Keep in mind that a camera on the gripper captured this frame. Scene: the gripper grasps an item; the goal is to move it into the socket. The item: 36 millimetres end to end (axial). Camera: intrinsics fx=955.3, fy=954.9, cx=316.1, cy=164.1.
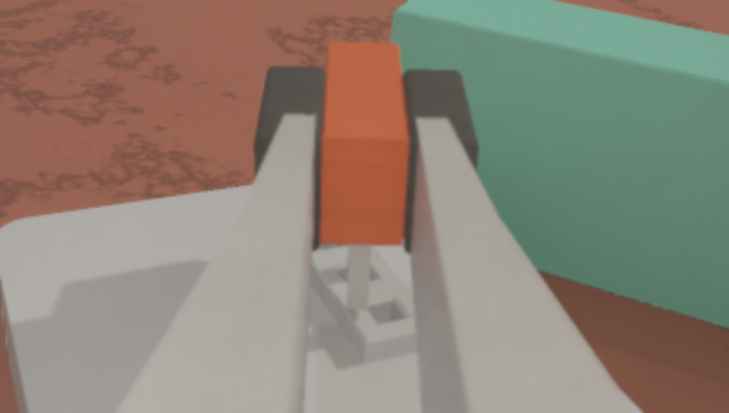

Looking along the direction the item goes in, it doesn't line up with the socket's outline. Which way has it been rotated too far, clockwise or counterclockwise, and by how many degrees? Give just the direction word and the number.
clockwise 24
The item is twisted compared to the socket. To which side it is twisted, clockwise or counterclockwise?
Clockwise
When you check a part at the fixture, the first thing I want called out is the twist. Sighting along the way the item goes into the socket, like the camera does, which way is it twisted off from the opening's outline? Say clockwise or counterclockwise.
clockwise
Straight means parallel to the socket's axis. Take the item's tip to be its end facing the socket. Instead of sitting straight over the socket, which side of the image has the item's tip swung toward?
Right
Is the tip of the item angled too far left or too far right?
Too far right
